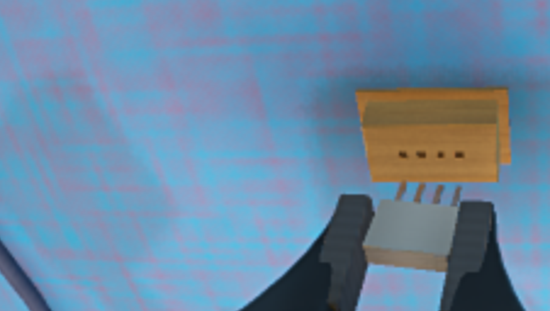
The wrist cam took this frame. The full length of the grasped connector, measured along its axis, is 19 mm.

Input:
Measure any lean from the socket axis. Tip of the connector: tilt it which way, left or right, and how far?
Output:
8° to the left

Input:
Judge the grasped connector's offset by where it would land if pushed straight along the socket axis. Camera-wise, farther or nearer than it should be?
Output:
Farther

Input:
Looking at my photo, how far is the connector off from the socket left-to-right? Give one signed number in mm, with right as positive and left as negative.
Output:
+0.9 mm
